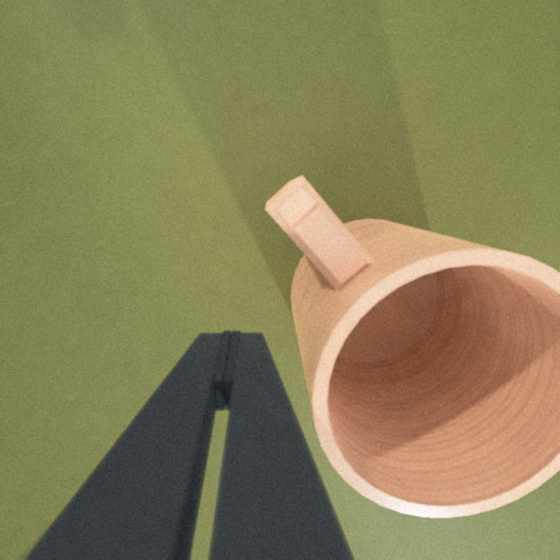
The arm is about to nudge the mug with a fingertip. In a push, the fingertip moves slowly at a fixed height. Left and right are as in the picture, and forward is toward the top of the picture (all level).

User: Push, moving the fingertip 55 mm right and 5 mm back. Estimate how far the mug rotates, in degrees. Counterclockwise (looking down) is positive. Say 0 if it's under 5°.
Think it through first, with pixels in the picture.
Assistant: The push goes from [232, 344] to [429, 359].
In the picture, it goes mostly right.
The center of mass is at [382, 311]. Projected to the push's height, it's at [416, 347].
The push's line passes below the center of mass.
Pushing right, below the center of mass, turns it counterclockwise.
Answer: 11

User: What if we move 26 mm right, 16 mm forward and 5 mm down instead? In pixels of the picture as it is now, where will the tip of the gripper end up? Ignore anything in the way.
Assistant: [324, 283]

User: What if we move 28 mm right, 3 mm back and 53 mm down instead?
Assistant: [310, 298]

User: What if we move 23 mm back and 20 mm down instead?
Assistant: [240, 383]

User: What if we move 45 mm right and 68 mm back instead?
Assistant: [378, 538]
